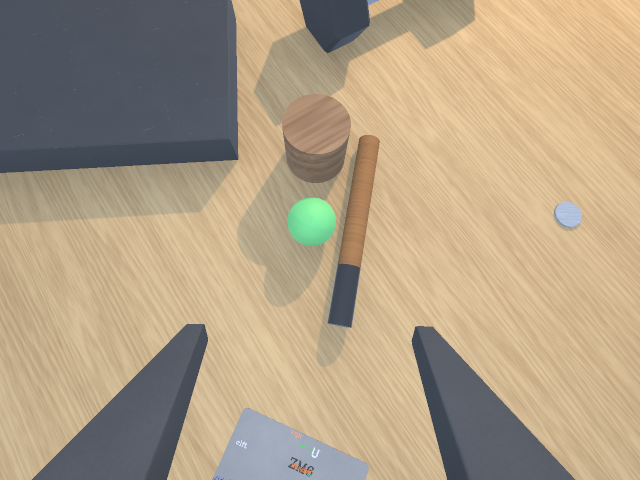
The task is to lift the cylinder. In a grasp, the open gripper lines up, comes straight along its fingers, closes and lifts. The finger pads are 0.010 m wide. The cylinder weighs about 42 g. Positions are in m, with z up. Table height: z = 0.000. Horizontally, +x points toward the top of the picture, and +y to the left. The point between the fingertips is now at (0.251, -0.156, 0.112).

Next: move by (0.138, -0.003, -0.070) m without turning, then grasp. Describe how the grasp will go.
It's held firmly, and lifts cleanly.

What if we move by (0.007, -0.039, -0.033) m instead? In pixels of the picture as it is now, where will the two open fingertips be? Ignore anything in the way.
(312, 316) and (474, 317)

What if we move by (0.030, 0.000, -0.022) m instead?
(226, 262) and (394, 265)
